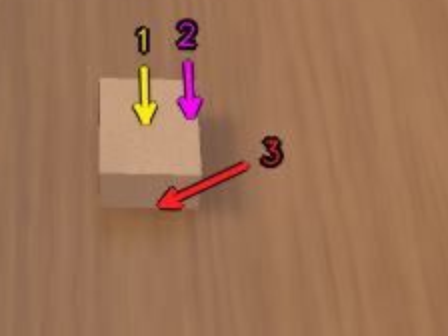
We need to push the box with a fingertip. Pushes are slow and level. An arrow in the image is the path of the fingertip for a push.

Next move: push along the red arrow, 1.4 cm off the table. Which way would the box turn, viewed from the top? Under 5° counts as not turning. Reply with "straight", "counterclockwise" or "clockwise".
clockwise
